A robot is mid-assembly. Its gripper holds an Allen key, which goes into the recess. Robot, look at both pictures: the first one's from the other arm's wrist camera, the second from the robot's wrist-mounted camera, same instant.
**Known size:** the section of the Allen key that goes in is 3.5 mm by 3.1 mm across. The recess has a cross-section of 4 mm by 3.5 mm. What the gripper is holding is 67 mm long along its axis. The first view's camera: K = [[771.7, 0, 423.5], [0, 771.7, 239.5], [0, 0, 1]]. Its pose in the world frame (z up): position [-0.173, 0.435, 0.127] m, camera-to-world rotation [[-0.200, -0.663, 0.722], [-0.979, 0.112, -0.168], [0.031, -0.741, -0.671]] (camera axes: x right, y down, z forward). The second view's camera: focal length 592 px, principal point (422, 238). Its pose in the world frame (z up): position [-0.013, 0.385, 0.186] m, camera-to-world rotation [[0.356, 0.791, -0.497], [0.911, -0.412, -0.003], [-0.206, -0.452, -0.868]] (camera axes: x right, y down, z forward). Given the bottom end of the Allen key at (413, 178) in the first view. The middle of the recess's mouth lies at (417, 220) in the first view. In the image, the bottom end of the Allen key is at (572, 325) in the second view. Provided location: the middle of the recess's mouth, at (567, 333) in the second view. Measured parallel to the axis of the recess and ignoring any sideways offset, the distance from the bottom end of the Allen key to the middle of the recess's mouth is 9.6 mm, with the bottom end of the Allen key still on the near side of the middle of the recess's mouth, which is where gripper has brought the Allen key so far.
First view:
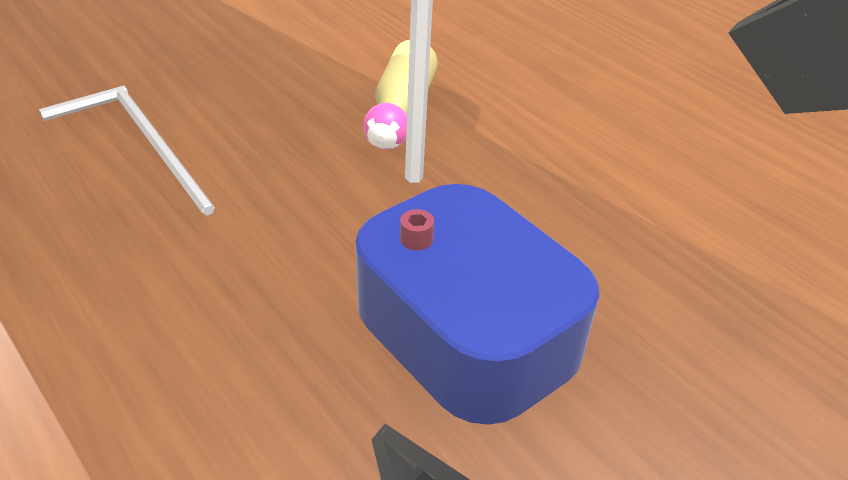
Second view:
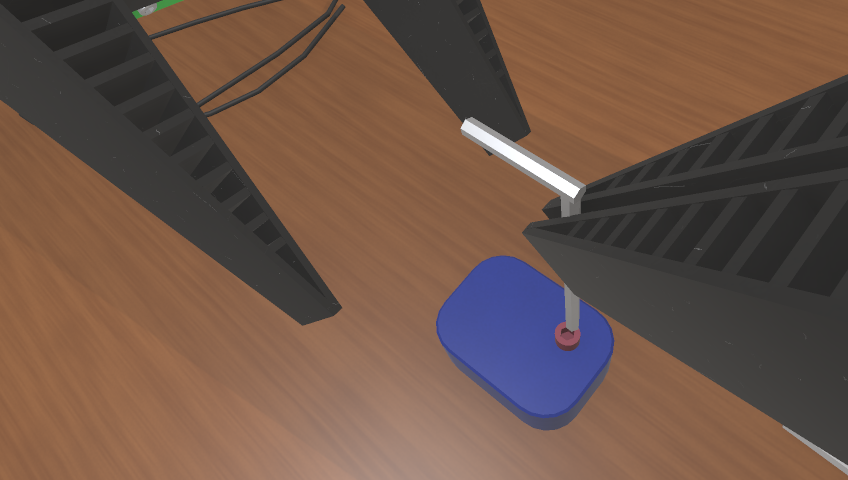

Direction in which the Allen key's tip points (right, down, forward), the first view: [-0.04, 0.73, 0.68]
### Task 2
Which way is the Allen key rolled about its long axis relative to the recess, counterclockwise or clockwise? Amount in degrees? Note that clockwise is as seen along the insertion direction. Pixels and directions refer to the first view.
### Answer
Clockwise, 2 degrees
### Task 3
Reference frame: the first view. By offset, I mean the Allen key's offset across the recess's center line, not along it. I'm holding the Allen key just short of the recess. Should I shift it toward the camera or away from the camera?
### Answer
I should shift it toward the camera.
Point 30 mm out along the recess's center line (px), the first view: (421, 90)
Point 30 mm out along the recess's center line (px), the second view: (568, 292)
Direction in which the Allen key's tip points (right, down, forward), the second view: [0.22, 0.46, 0.86]
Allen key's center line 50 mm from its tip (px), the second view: (571, 234)
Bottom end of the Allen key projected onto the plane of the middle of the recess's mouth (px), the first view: (412, 216)
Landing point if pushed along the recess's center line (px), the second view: (572, 337)
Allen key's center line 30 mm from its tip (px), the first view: (420, 38)
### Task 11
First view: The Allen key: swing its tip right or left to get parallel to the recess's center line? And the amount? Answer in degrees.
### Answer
Right, 1 degree
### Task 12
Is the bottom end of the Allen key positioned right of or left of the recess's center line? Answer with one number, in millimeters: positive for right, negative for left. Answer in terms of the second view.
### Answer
1.2
